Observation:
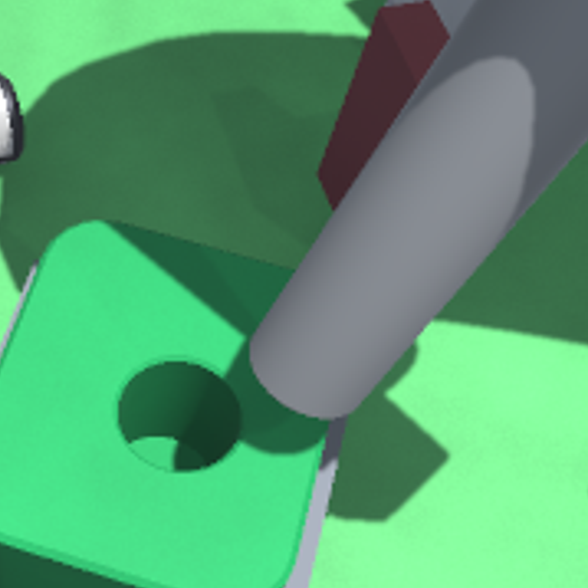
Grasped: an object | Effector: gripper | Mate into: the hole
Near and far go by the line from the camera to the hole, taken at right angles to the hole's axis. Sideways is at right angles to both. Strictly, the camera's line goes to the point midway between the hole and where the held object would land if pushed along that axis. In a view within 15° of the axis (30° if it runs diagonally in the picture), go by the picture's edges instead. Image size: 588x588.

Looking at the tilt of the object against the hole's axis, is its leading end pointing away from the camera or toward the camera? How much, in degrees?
14° toward

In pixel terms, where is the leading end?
(301, 375)

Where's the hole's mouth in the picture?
(180, 412)

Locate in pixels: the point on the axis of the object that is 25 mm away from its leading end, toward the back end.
(385, 264)

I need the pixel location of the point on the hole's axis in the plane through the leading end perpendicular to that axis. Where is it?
(191, 374)

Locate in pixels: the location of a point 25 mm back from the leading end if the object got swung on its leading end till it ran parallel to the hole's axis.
(346, 281)

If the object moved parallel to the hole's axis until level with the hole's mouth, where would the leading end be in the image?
(283, 413)
